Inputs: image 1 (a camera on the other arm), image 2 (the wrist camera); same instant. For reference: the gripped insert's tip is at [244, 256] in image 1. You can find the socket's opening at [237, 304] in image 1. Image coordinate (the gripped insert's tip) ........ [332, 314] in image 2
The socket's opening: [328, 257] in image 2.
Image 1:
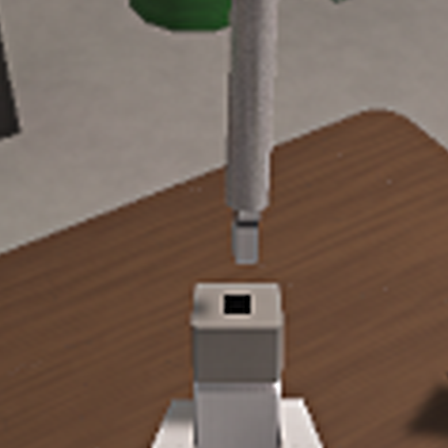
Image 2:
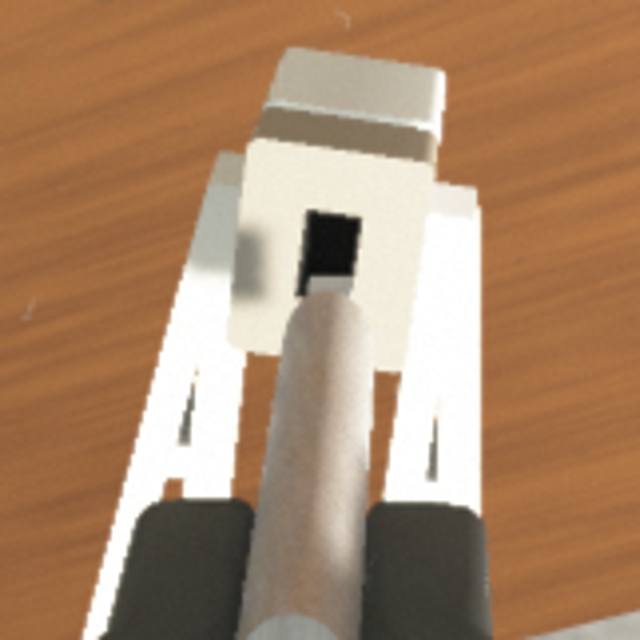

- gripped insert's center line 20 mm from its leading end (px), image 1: [249, 130]
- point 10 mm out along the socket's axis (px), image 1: [237, 246]
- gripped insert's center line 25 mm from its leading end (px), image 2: [319, 434]
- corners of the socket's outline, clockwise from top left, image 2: [307, 210], [360, 218], [348, 303], [296, 296]
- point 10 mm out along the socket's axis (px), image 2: [318, 298]
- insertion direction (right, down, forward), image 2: [0.03, -0.40, 0.92]
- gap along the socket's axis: 8.8 mm
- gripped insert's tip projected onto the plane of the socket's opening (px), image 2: [339, 277]
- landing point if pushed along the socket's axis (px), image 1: [243, 307]
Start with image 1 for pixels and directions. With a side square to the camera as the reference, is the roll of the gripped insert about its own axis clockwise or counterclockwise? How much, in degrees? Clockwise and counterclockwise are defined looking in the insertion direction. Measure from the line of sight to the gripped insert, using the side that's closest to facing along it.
Can't tell exactly from this view: probably between 22° clockwise and 24° counterclockwise. A closer look or another angle would help.
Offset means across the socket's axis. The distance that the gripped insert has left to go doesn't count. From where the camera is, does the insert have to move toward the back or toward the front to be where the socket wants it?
back
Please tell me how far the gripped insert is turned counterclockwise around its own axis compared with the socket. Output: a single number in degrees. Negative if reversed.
7
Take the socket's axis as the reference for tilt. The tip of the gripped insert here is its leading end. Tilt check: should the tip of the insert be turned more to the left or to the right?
right
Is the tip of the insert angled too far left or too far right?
Too far left
